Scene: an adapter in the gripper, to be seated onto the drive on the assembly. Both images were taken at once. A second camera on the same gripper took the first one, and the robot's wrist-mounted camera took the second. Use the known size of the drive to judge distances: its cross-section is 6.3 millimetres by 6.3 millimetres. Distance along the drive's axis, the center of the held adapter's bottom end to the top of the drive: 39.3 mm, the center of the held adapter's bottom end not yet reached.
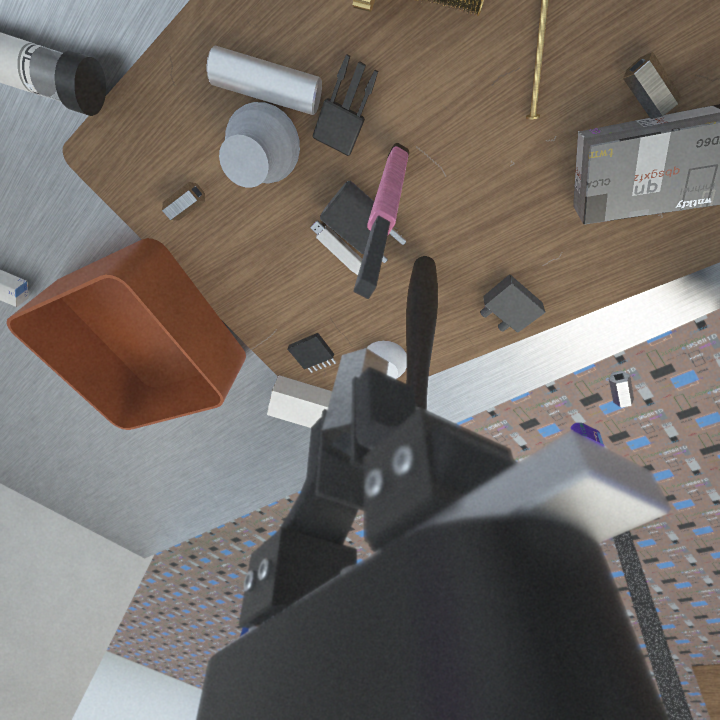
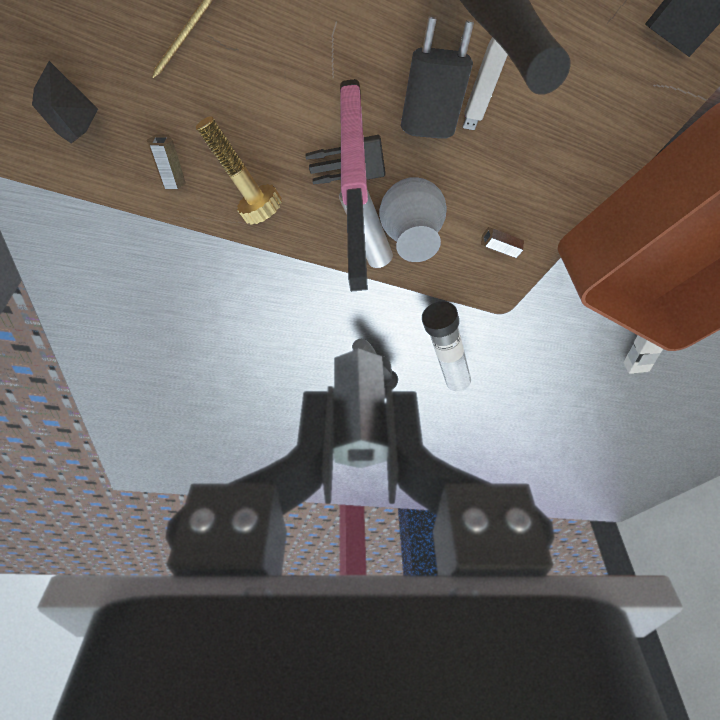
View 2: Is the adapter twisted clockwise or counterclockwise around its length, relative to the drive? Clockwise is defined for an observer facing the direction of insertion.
clockwise
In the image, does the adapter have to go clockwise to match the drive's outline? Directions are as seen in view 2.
No.
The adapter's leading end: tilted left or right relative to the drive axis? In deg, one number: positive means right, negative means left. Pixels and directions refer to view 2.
0
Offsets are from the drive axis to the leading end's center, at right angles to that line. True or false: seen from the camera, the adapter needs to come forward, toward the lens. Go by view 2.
False
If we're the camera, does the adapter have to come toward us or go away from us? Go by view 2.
away from us
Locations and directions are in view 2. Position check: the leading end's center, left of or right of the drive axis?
left
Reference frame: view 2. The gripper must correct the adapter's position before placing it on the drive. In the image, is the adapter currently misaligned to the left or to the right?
To the left
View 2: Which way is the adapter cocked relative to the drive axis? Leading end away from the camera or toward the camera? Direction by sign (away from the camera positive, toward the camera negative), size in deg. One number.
0
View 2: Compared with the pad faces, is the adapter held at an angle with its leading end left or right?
left
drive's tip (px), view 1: [364, 289]
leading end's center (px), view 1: [364, 368]
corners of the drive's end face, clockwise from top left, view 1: [360, 278], [376, 286], [368, 299], [352, 291]
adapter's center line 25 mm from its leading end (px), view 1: [351, 434]
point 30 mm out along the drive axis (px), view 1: [351, 341]
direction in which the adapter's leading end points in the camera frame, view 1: [0.14, -0.64, 0.75]
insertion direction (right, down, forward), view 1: [0.14, -0.64, 0.75]
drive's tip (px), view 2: [358, 284]
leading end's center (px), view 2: [357, 364]
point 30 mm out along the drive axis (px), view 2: [360, 351]
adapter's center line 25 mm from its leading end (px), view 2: [360, 443]
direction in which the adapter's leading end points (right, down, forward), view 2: [-0.03, -0.79, 0.61]
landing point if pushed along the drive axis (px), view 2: [354, 272]
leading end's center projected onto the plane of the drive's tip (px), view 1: [379, 295]
